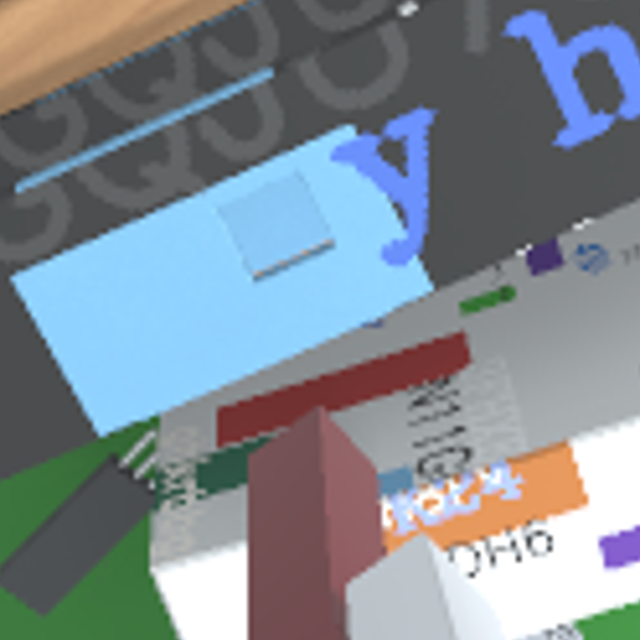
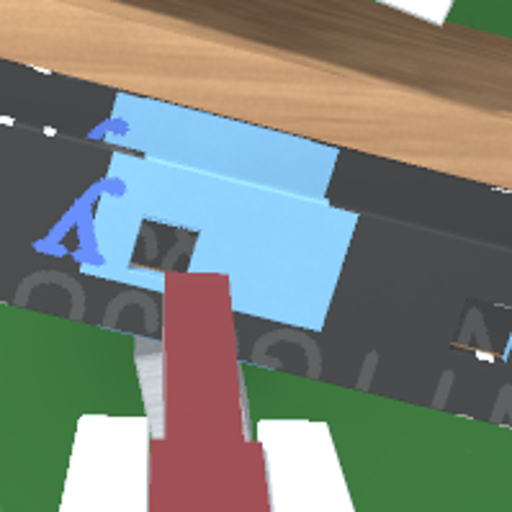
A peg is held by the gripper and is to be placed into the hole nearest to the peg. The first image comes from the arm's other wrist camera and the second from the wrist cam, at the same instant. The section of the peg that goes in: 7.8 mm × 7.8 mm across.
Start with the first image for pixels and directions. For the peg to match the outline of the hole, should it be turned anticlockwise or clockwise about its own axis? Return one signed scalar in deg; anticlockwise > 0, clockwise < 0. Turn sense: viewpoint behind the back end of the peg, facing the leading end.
-13
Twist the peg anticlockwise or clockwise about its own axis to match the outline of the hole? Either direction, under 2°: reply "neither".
clockwise
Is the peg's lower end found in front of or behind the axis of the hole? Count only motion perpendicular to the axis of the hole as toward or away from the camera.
behind
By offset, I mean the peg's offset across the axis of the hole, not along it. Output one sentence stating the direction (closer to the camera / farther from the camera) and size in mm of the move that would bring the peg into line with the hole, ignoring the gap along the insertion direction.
Move it 8.3 mm closer to the camera.
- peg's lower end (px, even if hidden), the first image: (311, 460)
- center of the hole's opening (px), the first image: (275, 227)
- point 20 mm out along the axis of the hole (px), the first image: (279, 315)
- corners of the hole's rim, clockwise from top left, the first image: (215, 208), (296, 171), (335, 247), (254, 283)
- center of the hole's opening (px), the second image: (164, 250)
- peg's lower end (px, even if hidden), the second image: (195, 299)
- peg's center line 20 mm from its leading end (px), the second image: (199, 385)
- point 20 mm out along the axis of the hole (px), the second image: (166, 315)
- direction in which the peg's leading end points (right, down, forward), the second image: [-0.01, -0.24, 0.97]
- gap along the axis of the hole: 31.4 mm
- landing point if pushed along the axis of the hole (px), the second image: (189, 198)
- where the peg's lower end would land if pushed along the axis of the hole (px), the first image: (302, 307)
